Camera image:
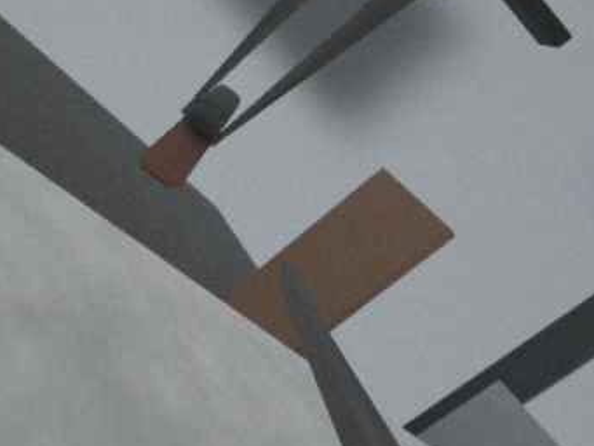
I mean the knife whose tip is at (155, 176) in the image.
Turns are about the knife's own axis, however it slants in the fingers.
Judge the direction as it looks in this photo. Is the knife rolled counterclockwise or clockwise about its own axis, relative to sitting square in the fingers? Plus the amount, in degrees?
counterclockwise, 12°
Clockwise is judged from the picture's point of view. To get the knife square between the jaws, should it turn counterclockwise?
no
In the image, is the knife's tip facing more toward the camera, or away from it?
toward
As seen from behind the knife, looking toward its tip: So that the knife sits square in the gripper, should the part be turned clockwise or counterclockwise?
counterclockwise
